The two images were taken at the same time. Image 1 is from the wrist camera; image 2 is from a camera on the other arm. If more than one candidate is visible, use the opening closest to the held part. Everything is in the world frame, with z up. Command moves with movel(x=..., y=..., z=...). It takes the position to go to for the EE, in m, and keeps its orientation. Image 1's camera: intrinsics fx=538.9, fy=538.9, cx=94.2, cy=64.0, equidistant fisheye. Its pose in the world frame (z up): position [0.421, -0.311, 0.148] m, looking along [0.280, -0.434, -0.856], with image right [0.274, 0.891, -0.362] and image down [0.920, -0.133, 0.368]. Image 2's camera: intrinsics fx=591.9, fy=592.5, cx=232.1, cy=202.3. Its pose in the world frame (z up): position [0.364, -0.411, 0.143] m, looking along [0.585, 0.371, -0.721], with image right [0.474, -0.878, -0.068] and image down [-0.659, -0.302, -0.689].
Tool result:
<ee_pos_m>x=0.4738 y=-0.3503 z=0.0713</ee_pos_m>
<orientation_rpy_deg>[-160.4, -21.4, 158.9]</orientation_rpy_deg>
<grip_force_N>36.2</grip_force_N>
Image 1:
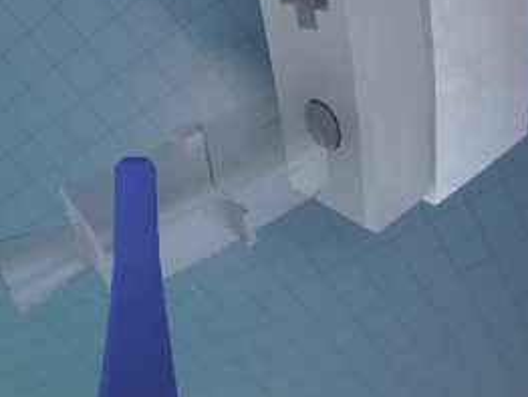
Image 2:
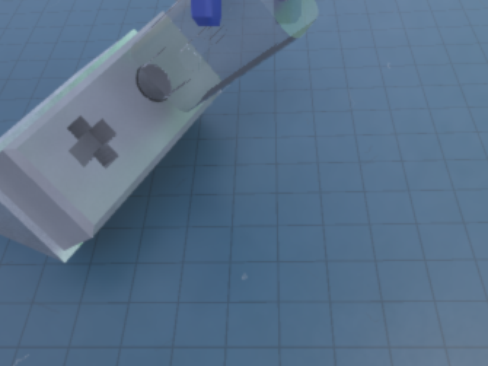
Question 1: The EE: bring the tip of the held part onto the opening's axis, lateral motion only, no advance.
movel(x=0.4738, y=-0.3503, z=0.0713)
